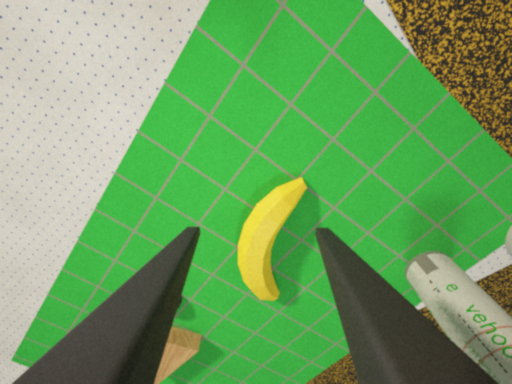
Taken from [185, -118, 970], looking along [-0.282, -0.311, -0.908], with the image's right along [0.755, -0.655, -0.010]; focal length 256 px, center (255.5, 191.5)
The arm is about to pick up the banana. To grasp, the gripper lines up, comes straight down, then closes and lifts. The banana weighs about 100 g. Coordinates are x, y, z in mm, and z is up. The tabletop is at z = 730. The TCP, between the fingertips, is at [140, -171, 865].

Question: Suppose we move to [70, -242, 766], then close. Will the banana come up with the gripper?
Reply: No.
